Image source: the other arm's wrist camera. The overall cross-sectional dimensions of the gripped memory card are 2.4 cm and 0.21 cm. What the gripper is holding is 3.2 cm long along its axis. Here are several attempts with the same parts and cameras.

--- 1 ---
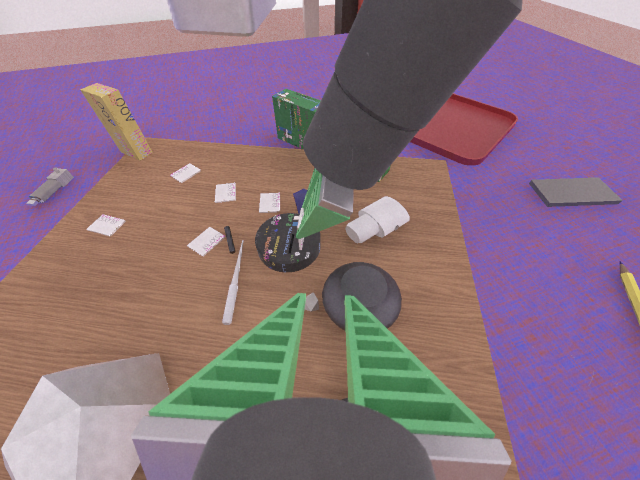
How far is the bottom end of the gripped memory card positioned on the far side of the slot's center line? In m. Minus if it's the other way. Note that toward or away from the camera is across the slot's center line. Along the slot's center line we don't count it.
-0.004
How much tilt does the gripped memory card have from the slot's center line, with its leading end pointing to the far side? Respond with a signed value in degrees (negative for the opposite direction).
0
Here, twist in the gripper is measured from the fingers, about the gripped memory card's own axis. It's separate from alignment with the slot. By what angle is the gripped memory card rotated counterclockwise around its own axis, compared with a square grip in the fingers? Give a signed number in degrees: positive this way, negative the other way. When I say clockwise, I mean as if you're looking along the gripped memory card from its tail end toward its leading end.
0
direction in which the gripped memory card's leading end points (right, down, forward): [0.01, 0.62, 0.78]

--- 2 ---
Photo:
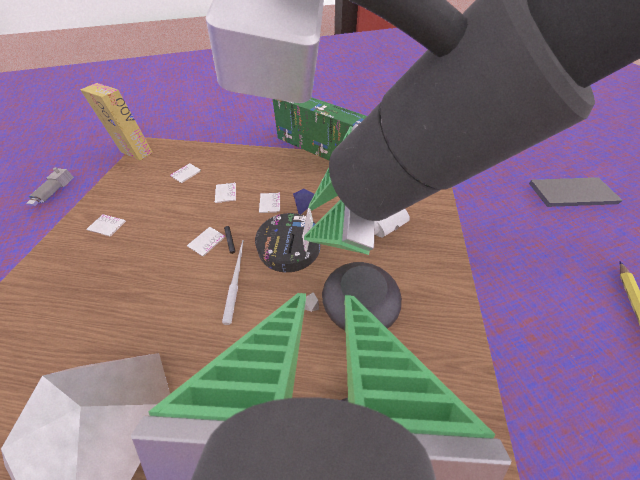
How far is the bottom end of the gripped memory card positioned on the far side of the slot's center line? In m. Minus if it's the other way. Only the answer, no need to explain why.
-0.009
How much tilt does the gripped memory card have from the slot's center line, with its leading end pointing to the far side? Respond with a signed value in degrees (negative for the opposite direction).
-15
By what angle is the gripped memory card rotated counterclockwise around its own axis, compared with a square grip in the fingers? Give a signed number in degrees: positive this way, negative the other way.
8
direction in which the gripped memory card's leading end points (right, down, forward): [-0.20, 0.80, 0.56]

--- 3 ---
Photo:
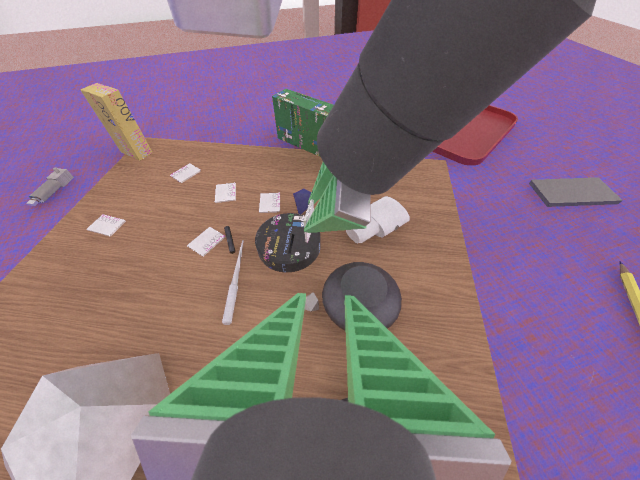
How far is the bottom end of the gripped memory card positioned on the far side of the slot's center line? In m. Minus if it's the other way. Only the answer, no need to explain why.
-0.004
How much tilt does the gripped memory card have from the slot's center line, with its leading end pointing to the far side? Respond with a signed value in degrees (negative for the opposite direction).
4
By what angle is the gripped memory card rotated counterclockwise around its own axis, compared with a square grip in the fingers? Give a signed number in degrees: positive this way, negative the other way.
-8
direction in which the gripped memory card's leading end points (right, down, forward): [0.01, 0.57, 0.82]

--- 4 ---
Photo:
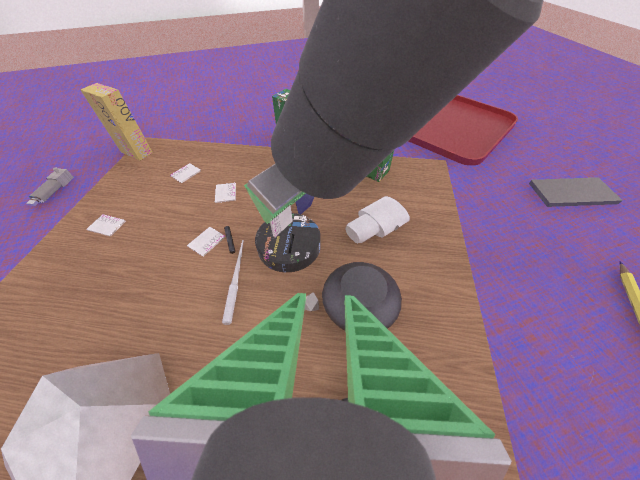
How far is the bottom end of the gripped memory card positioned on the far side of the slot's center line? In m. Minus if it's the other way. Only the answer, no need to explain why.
-0.002
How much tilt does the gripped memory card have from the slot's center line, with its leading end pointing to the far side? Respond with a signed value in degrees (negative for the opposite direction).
2
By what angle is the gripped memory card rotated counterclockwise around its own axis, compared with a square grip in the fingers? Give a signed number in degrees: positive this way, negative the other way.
0
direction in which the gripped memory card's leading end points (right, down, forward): [0.01, 0.59, 0.80]

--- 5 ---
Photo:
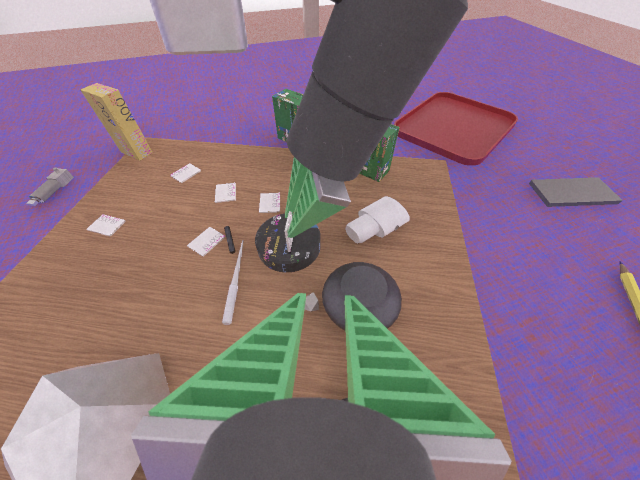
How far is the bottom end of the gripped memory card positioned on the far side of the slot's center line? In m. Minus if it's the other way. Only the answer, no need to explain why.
0.000
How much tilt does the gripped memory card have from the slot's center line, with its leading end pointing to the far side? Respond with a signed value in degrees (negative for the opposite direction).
0
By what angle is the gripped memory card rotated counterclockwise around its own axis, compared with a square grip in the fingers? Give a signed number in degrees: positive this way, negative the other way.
-16
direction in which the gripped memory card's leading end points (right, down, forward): [0.01, 0.62, 0.78]

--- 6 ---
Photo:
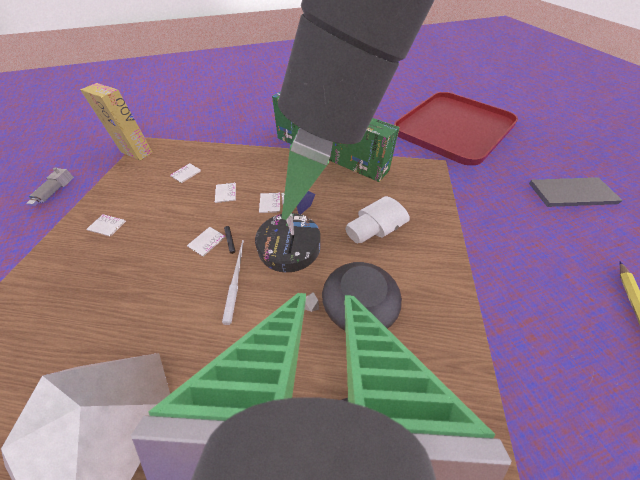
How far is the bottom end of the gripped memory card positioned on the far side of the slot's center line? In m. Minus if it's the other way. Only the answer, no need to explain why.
0.000
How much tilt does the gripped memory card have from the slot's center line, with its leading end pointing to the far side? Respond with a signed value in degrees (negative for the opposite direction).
13
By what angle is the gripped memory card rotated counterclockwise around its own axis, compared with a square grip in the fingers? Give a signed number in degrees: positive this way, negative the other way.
28
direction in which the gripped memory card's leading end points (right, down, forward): [-0.05, 0.44, 0.90]

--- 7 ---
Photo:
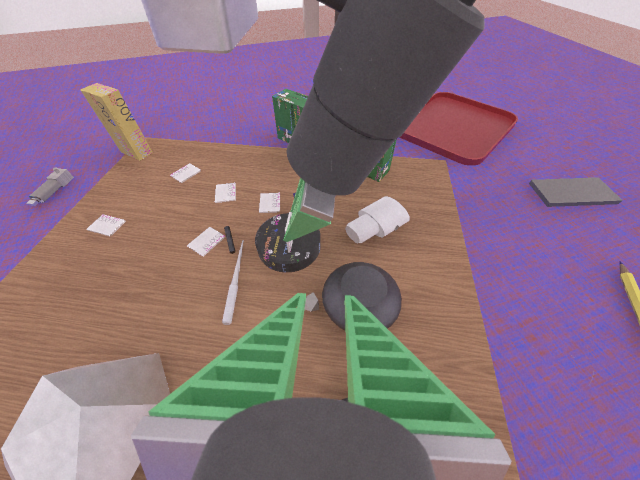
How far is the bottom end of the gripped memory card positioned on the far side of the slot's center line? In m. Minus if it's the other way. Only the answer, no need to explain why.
0.000
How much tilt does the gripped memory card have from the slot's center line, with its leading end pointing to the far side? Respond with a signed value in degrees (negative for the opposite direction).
0
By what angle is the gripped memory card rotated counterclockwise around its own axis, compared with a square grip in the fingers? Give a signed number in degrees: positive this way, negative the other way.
0
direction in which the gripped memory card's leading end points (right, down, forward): [0.01, 0.62, 0.78]

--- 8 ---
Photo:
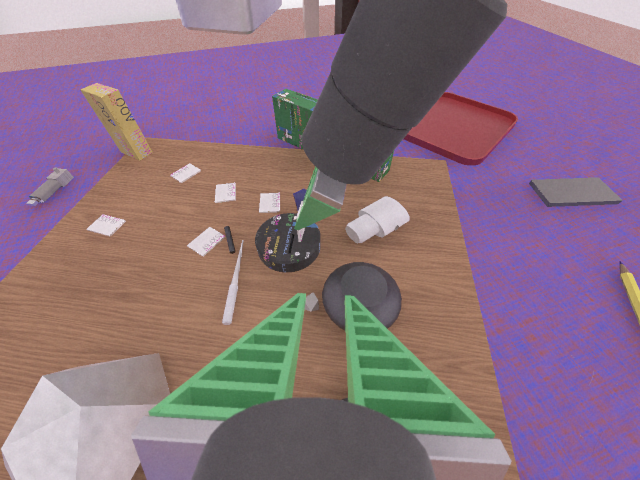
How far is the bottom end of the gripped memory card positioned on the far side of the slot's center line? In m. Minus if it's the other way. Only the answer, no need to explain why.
0.008
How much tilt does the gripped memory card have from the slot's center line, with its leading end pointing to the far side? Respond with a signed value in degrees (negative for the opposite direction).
-2
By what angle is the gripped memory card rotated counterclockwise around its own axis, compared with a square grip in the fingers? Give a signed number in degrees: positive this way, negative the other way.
0
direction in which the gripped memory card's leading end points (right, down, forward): [0.03, 0.65, 0.76]
